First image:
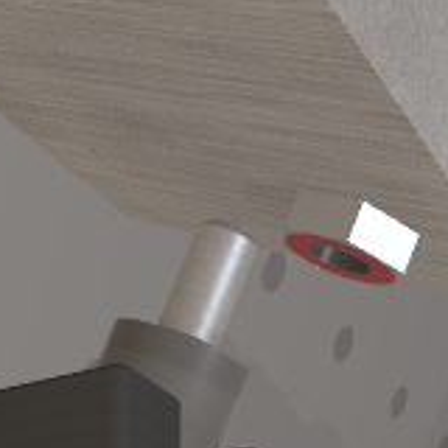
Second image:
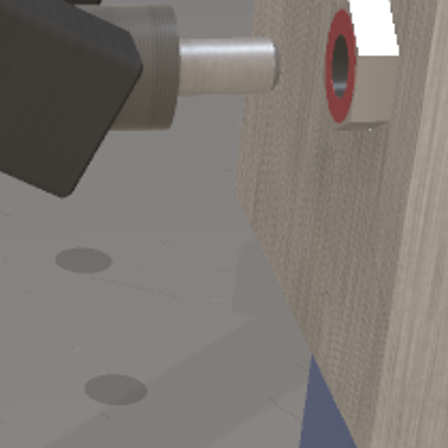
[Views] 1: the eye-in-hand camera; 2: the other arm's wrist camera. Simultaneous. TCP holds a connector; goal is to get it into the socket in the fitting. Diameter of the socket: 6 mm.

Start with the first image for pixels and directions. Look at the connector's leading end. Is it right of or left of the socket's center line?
left
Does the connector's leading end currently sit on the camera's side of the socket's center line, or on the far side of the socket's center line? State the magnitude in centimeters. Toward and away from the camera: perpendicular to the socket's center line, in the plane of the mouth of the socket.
0.8 cm to the camera's side
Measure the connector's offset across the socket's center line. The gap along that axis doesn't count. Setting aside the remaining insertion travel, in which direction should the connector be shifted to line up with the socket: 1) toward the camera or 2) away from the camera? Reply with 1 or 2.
2
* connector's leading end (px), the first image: [230, 229]
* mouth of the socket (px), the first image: [339, 259]
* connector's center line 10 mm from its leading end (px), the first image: [187, 337]
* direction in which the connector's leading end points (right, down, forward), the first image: [0.38, -0.92, 0.06]
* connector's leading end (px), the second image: [276, 65]
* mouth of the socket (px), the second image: [340, 66]
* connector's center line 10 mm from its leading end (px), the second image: [177, 67]
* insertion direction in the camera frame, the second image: [1.00, -0.03, 0.03]
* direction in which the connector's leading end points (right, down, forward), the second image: [1.00, -0.02, 0.02]
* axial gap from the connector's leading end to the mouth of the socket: 0.3 cm
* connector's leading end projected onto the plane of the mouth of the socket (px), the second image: [306, 64]
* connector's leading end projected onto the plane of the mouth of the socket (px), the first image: [244, 196]
